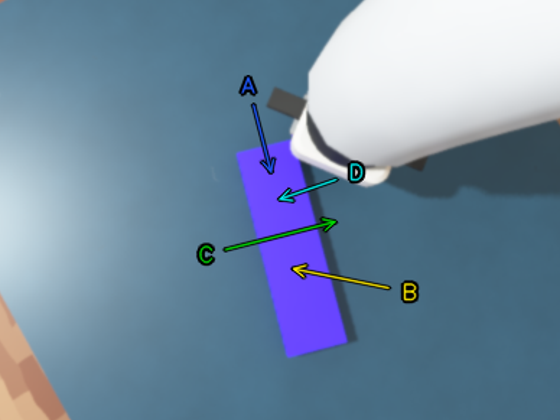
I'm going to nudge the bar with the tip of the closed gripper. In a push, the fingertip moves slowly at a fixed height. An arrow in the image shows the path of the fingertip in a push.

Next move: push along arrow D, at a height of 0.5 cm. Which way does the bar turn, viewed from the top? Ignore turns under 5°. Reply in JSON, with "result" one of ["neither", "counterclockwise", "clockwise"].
{"result": "counterclockwise"}
